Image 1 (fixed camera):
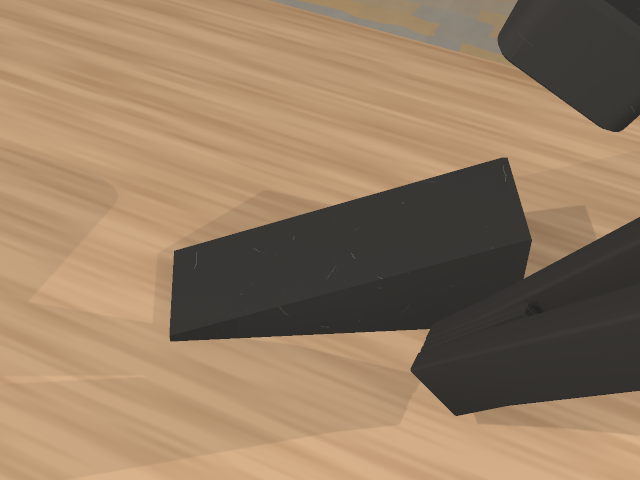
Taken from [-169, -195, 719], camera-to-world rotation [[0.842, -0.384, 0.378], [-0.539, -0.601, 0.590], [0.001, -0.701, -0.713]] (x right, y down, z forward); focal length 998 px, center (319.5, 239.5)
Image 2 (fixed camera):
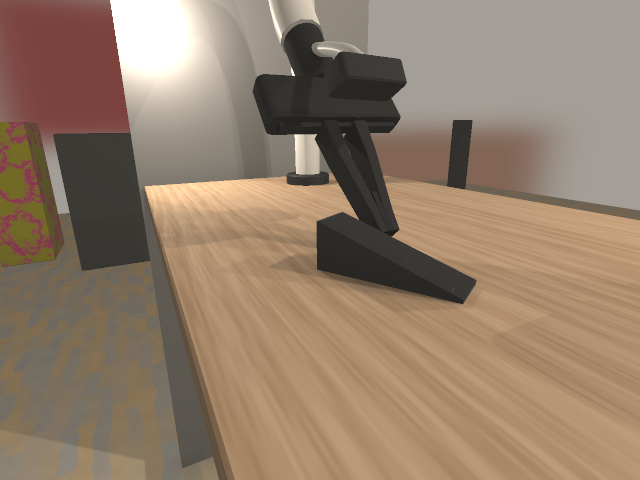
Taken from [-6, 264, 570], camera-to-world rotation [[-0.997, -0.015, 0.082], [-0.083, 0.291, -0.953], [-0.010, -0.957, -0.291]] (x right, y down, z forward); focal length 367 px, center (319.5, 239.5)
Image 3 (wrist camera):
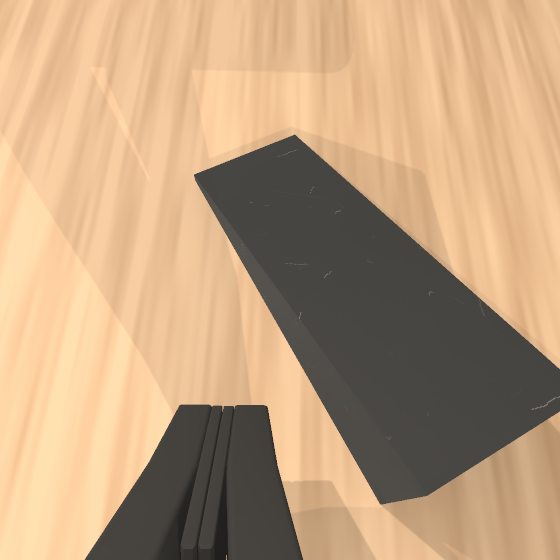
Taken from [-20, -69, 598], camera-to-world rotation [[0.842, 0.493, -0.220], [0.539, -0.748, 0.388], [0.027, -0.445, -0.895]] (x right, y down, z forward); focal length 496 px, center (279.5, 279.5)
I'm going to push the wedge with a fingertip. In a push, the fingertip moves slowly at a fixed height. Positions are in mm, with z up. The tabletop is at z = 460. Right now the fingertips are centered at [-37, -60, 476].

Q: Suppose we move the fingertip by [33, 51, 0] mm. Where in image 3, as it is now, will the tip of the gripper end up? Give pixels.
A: [441, 344]

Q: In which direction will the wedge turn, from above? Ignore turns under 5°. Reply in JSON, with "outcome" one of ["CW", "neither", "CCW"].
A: {"outcome": "CCW"}
